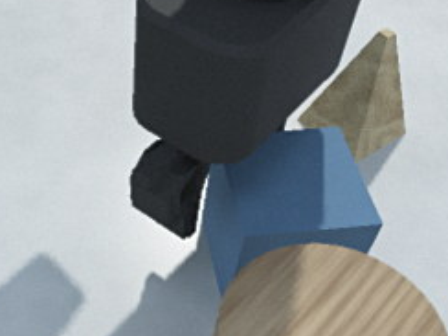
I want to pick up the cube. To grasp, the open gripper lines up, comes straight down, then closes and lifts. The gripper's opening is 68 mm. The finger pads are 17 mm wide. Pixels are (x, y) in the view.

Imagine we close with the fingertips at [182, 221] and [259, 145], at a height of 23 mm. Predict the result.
It slips out as the fingers close.
